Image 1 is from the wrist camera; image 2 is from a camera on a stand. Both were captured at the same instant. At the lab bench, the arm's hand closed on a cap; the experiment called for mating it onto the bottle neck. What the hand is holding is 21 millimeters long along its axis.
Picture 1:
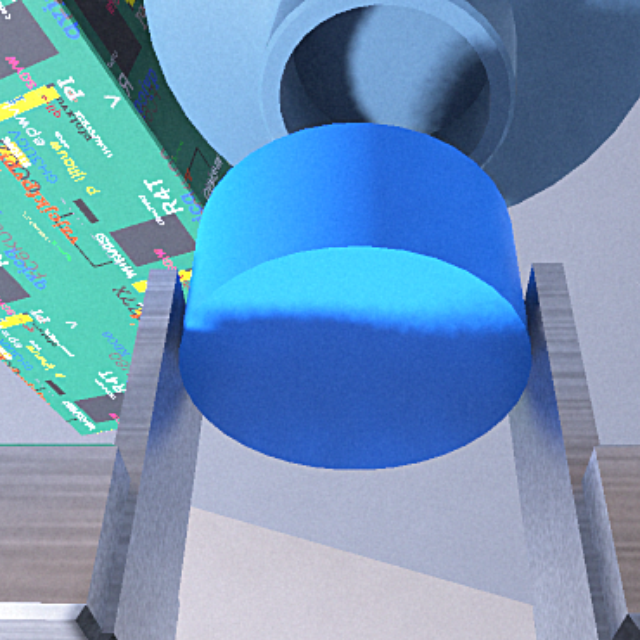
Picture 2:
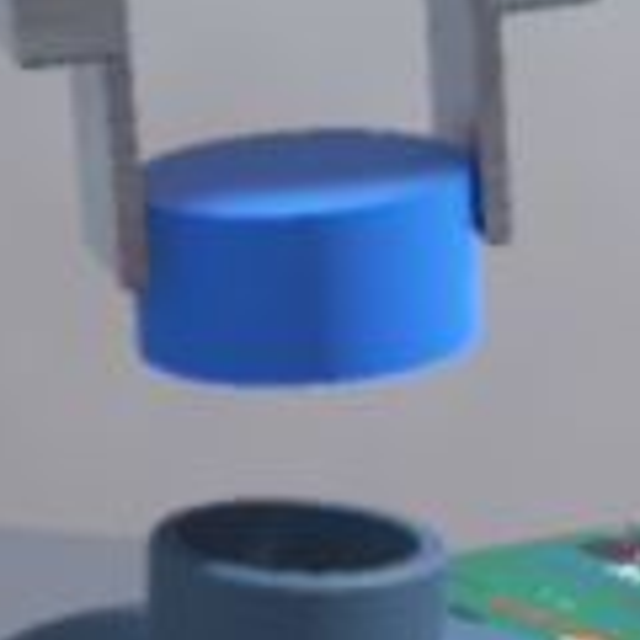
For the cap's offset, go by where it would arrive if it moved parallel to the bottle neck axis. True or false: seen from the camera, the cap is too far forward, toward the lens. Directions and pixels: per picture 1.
False
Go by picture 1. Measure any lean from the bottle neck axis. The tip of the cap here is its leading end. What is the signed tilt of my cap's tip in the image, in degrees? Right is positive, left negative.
-6°
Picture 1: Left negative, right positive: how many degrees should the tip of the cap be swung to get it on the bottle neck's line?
6°
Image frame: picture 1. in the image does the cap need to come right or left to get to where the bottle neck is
right
